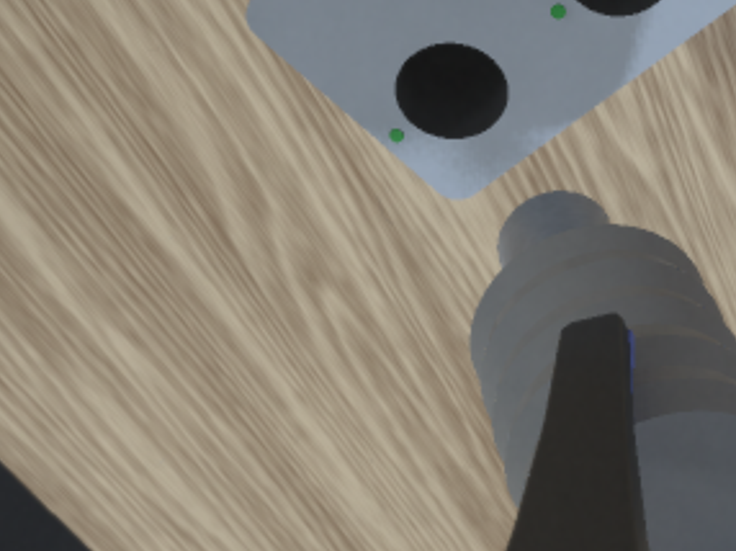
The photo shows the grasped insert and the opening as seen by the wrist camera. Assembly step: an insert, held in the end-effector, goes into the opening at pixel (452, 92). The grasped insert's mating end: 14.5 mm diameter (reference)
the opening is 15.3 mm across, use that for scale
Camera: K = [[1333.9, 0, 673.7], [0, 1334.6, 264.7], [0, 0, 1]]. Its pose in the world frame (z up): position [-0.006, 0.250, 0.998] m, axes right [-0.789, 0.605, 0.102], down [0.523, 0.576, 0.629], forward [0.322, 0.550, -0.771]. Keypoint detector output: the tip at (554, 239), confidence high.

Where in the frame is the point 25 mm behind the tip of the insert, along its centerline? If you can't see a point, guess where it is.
(603, 358)
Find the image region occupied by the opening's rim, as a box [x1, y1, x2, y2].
[395, 42, 508, 139]
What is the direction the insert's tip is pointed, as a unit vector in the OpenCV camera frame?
[-0.29, -0.53, 0.79]
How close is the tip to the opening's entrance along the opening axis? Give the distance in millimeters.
27.0 mm
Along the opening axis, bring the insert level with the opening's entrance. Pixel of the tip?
(547, 120)
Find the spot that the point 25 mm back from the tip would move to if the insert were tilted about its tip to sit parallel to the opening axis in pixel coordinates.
(561, 379)
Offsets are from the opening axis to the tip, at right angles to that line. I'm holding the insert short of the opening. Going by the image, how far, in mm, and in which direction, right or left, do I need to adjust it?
13.1 mm, left
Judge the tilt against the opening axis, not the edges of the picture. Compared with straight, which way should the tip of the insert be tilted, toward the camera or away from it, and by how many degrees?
Toward the camera, 6°
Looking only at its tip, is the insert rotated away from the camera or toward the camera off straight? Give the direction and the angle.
Away from the camera, 6°
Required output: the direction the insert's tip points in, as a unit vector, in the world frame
[0.20, -0.05, -0.98]
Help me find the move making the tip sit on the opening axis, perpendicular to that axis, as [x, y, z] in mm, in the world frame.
[6.8, -12.0, 0.0]
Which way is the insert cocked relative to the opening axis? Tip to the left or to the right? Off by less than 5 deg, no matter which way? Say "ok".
Left
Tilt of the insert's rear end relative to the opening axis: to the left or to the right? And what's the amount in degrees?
Right, 10 deg
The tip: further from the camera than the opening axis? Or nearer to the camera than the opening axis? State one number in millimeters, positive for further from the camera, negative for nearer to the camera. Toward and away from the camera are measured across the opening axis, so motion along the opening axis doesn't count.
4.4
